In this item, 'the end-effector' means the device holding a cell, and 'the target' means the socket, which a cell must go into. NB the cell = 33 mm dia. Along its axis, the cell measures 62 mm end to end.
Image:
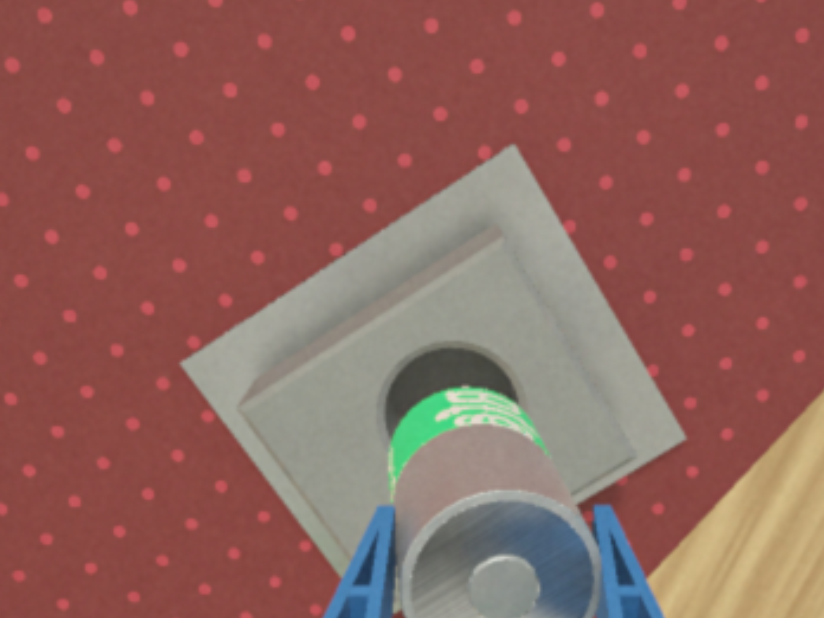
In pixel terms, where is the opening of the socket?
[452, 416]
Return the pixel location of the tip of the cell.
[465, 461]
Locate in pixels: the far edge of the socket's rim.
[457, 480]
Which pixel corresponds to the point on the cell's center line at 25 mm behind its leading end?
[478, 504]
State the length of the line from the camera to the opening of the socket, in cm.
26.2 cm
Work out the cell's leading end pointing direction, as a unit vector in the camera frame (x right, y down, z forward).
[-0.12, -0.36, 0.93]
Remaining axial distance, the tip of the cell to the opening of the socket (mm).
37.4 mm
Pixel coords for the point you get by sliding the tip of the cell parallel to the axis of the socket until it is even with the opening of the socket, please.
[460, 414]
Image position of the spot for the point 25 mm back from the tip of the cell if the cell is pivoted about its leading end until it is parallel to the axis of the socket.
[469, 502]
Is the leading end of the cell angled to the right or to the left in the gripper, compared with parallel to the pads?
Left
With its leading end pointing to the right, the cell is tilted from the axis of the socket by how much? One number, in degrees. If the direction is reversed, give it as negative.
-4
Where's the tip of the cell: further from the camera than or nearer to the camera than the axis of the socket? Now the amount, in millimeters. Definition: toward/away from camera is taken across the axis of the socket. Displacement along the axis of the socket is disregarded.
0.2 mm nearer
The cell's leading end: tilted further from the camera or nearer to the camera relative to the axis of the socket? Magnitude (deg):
2° nearer
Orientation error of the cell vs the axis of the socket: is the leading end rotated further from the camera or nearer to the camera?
Nearer
